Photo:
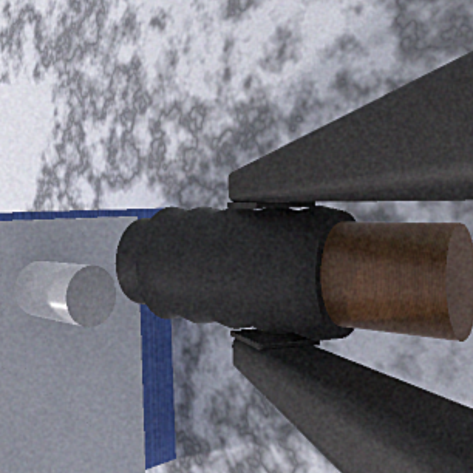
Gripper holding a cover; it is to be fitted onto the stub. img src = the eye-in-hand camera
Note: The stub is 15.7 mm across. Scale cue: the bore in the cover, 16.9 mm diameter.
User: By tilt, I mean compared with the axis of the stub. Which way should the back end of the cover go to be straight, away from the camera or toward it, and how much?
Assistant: Toward the camera, 10 degrees.
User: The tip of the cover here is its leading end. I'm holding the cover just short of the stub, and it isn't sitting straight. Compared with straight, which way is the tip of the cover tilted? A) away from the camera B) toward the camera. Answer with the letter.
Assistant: B
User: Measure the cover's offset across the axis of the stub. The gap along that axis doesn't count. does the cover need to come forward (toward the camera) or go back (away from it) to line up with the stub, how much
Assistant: forward, 5.7 mm
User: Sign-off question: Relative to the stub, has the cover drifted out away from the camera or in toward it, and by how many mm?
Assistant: Out away from the camera, 5.7 mm
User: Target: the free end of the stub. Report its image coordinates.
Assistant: (91, 296)
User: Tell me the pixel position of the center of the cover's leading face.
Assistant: (143, 260)
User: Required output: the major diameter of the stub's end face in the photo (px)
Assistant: 62 px
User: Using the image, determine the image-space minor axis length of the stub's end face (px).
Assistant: 50 px
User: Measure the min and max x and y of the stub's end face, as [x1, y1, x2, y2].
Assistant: [66, 265, 116, 327]
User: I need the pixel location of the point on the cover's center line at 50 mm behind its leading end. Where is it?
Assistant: (338, 273)
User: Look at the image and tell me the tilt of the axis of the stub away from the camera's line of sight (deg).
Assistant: 35 deg
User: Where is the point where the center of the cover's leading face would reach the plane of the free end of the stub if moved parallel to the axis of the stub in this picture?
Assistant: (113, 258)
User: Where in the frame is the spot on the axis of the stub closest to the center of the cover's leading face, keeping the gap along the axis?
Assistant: (121, 300)
